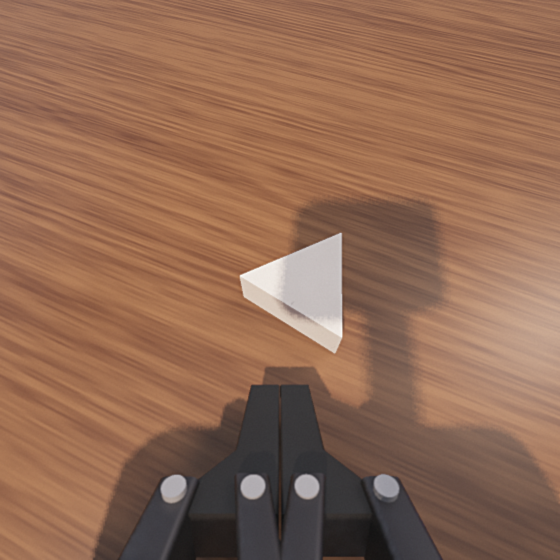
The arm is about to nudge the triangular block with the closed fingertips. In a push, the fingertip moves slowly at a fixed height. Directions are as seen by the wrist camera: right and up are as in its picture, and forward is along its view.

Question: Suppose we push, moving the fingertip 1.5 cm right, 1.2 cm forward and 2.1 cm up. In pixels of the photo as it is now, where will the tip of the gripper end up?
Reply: [327, 323]

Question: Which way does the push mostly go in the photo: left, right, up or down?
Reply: up

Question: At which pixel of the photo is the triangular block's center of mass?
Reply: [306, 290]

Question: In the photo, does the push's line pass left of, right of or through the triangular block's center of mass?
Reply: Right of it

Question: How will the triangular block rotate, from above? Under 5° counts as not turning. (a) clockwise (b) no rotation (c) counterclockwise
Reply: c
